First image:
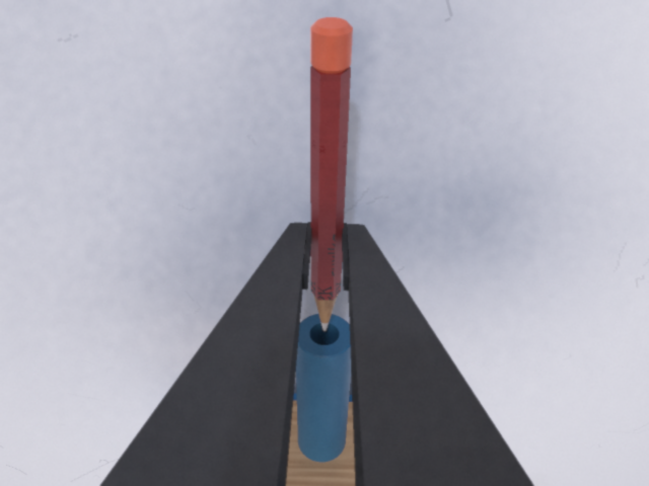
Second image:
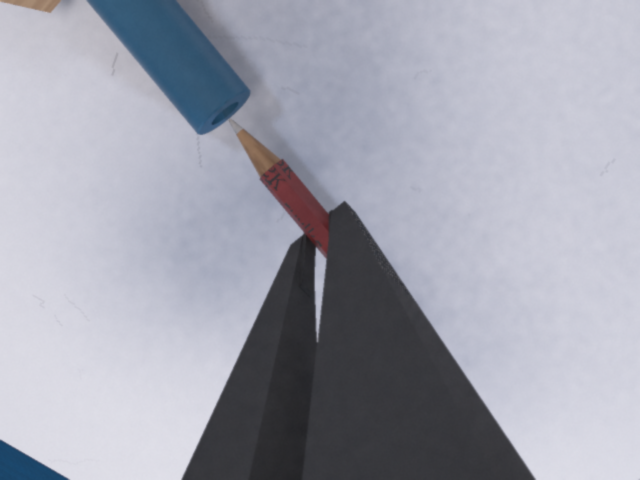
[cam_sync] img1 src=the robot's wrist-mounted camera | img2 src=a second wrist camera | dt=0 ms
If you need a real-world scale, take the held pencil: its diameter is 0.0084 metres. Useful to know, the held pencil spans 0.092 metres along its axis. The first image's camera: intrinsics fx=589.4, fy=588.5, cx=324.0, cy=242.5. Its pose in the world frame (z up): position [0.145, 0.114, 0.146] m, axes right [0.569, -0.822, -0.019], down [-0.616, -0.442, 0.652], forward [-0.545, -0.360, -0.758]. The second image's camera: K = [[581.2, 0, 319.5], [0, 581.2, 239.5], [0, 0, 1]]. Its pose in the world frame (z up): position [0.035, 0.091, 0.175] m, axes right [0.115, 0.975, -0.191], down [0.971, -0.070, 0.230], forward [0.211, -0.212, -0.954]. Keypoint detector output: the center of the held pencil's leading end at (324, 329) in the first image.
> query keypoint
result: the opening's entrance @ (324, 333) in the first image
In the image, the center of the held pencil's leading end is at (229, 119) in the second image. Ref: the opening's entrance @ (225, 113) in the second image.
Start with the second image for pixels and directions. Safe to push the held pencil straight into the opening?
Yes. It's lined up and straight, so push it straight in.
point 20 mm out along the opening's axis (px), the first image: (325, 286)
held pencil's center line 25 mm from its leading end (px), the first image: (326, 268)
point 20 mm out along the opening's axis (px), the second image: (275, 173)
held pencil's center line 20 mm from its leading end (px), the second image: (279, 179)
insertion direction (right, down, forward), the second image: [-0.64, -0.77, -0.06]
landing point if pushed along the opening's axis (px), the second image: (224, 113)
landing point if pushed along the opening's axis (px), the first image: (324, 333)
